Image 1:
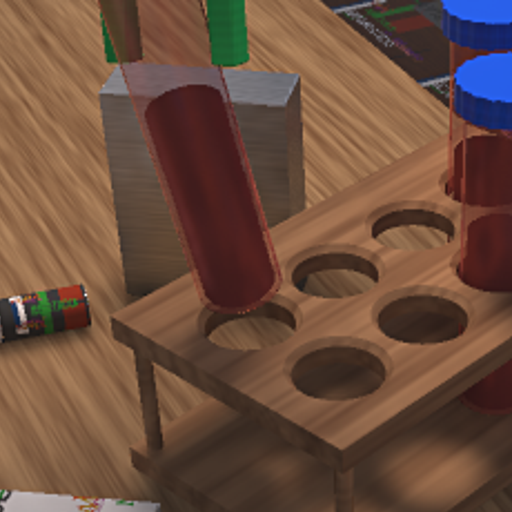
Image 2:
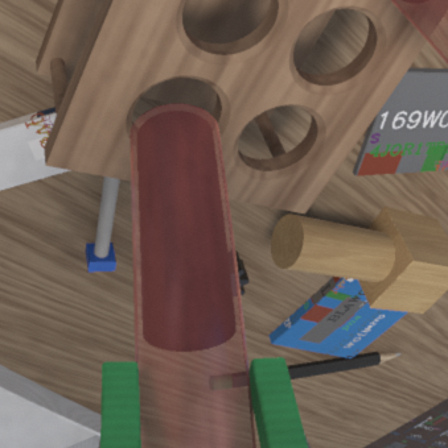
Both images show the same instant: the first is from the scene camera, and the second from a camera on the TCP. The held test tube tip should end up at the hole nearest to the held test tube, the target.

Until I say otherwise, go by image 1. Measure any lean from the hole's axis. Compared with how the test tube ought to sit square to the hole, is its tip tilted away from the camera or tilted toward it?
Away from the camera

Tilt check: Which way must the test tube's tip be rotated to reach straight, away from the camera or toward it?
The tip must be rotated 3° toward the camera.

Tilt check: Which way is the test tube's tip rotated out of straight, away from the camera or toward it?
The tip is rotated 3° away from the camera.

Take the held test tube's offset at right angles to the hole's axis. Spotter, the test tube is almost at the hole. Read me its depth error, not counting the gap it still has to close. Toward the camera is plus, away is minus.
-3.4 mm

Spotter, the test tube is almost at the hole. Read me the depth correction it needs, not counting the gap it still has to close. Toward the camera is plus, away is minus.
+3.4 mm

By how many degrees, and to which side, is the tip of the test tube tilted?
11° to the right

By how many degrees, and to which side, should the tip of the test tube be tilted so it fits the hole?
11° to the left

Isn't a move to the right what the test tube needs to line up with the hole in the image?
Yes

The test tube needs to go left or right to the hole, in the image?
Right
